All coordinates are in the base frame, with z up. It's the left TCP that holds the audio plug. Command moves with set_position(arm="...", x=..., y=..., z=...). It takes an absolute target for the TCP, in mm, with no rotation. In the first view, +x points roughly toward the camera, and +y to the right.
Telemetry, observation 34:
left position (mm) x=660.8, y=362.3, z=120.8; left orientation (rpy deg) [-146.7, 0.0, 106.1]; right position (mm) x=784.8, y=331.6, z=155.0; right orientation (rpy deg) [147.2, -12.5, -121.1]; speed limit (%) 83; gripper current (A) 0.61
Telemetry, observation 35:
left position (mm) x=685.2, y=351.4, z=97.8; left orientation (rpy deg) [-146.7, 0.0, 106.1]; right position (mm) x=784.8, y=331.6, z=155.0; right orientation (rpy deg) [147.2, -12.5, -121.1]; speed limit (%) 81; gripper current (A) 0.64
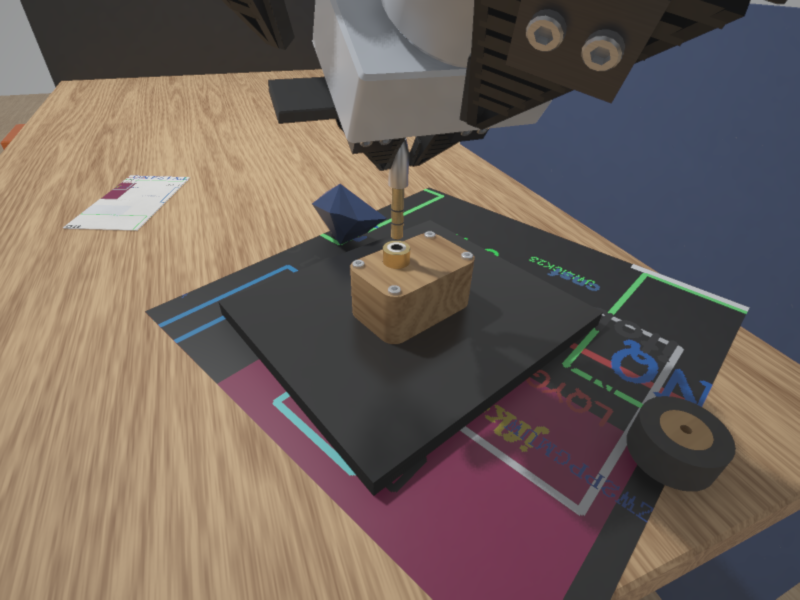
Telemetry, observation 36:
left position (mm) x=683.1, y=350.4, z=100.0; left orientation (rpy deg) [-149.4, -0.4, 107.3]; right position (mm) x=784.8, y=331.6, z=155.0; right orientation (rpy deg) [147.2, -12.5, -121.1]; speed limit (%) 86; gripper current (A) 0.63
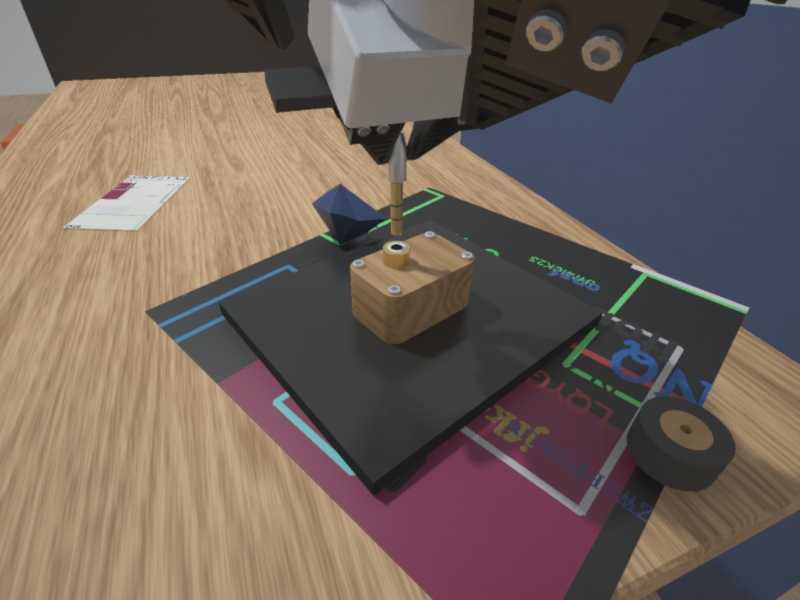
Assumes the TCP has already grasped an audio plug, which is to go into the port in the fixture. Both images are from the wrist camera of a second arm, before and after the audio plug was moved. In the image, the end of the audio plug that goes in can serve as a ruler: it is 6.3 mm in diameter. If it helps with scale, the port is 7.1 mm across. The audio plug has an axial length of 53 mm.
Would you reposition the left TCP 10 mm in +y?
set_position(arm="left", x=683.1, y=360.4, z=100.0)
